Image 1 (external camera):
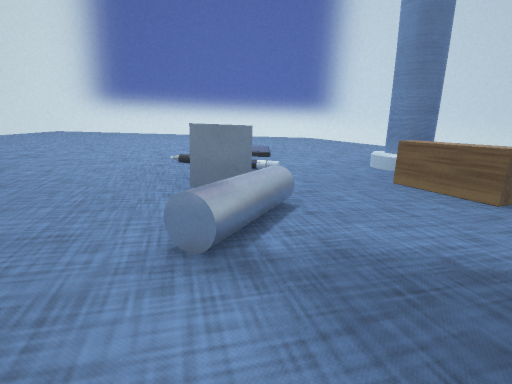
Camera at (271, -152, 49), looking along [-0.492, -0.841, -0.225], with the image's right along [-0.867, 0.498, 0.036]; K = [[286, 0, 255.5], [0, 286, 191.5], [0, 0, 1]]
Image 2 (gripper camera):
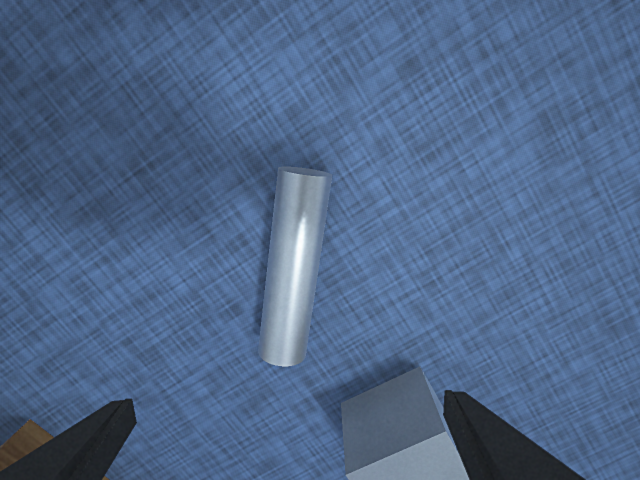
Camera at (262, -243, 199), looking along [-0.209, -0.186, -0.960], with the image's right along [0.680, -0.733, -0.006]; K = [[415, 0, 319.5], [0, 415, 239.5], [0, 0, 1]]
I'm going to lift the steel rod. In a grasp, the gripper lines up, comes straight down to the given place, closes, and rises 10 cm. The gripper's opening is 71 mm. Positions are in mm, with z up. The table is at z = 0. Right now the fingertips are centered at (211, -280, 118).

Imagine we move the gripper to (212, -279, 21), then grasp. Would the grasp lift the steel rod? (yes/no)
no
